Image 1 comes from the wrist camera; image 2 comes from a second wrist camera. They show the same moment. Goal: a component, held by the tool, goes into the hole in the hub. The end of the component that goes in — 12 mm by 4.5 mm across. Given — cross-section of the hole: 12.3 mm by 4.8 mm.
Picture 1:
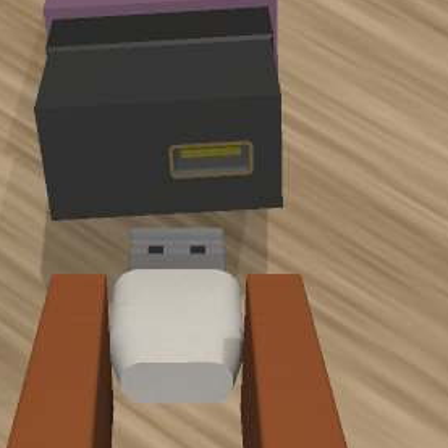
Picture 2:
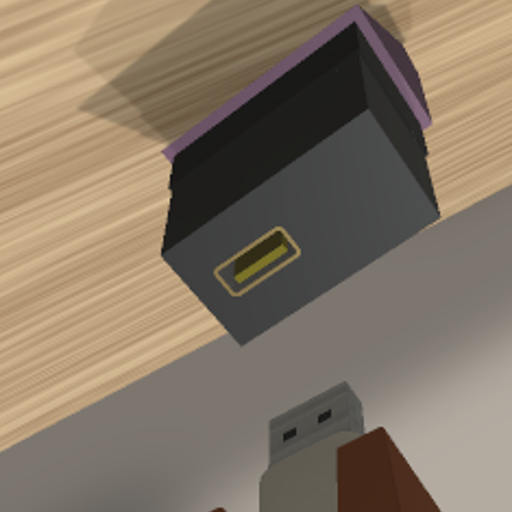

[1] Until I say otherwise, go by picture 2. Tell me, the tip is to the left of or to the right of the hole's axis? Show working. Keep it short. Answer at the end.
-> Tip at (315,411), hole at (257,262)
Gap along the axis ≈ 36.6 mm
Pushed straight in, it lands at (309,278)
Its miss has a component of 52.2 px to the right
Scale that way ≈ 6.37 px/mm
Offset = 52.2 / 6.37 = 8.2 mm
Answer: right
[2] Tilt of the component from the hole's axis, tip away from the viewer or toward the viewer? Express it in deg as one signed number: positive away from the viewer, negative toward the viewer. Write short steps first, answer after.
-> If it were straight, the component would be seen about 35° from end-on
It's seen about 35° from end-on
Its rear end leans 35 - 35 = 0°
Answer: 0
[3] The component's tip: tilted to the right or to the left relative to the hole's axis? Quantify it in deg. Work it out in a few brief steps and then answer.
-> Tip at (315,411)
10 mm back along its center line: (317,458)
If it were straight, that would be at (317,458)
The difference has a component of 0.0 px to the left
At about 7.96 px/mm, that's 0.0 / 7.96 = 0.0 mm
Its rear end leans asin(0.0 / 10) = 0° that way
Answer: 0 deg
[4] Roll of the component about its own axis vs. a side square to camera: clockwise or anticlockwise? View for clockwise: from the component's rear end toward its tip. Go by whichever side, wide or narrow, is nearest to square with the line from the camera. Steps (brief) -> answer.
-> Across its tip, its midline runs from (277,431) to (354,391)
Square to the camera, that would run from (270,413) to (360,410)
So it's rolled about 30° anticlockwise
Answer: anticlockwise
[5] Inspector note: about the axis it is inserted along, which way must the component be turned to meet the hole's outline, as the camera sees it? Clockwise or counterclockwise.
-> counterclockwise
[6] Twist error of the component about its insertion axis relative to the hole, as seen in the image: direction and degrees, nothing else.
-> clockwise 4°
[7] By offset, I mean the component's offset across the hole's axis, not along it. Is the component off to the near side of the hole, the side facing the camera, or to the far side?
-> far
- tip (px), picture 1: (177,241)
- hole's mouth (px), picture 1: (211,159)
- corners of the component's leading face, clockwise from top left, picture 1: (130,226), (223,226), (222,256), (131,256)
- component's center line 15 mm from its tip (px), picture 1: (176,306)
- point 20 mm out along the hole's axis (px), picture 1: (214,221)
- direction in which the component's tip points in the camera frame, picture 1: [-0.02, -0.60, 0.80]
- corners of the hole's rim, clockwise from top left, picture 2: (216,272), (279,229), (297,252), (235,294)
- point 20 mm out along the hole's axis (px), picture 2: (254,329)
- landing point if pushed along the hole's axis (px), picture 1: (177,121)
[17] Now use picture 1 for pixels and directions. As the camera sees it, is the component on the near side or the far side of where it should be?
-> the near side
